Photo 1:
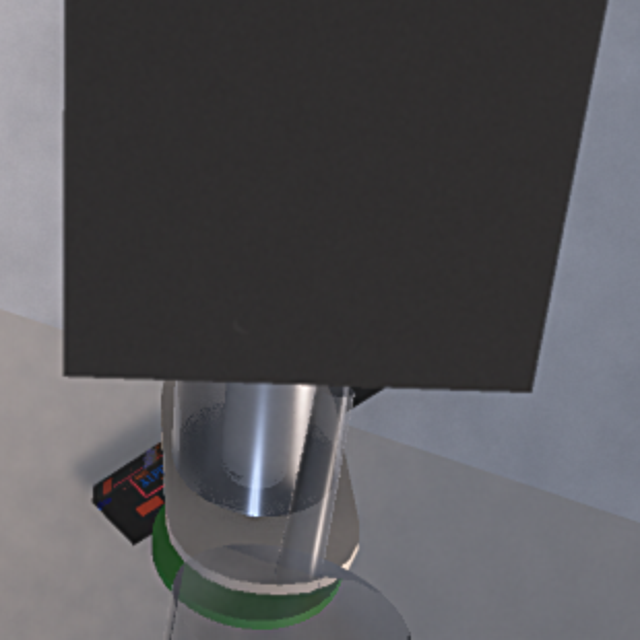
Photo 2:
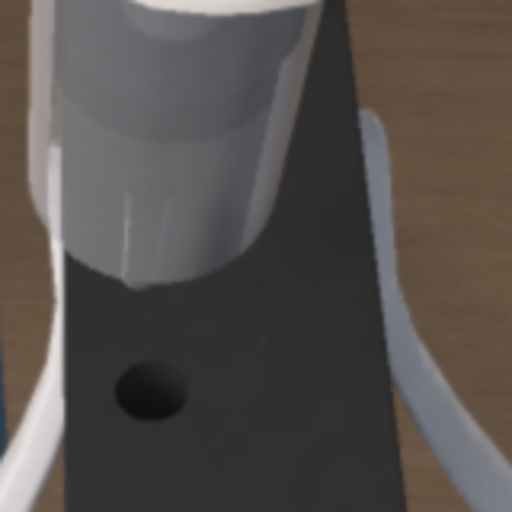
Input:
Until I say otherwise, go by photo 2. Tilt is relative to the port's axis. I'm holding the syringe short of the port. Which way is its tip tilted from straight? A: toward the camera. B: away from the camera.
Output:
B
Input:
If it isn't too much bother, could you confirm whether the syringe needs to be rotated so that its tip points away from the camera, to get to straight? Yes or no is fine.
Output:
No
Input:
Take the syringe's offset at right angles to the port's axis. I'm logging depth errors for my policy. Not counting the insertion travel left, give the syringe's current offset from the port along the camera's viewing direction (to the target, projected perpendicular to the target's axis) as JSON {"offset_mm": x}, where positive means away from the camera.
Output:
{"offset_mm": 2.0}
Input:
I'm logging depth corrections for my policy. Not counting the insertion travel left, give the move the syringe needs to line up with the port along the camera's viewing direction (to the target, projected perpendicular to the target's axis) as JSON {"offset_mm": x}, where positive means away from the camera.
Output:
{"offset_mm": -2.0}
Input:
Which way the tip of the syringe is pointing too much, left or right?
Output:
It points too much to the left.
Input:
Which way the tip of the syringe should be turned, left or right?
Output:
It should be turned to the right.
